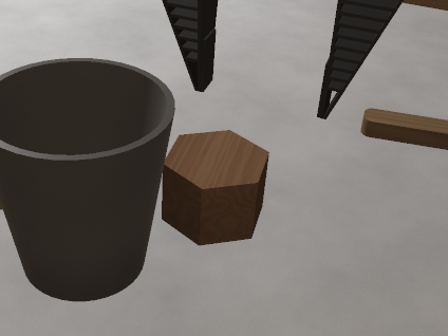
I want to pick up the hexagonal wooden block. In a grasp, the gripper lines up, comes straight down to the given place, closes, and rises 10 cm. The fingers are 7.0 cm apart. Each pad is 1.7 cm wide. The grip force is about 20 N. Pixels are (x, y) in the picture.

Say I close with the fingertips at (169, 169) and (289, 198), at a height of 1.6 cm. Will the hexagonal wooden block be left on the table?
No.
